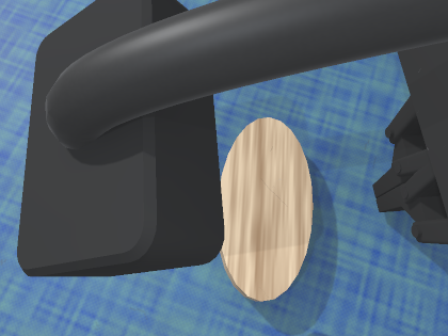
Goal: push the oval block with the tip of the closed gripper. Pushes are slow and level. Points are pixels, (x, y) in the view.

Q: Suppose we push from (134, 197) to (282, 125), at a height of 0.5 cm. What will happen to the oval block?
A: It slides, and turns clockwise by about 30° (seen from above).
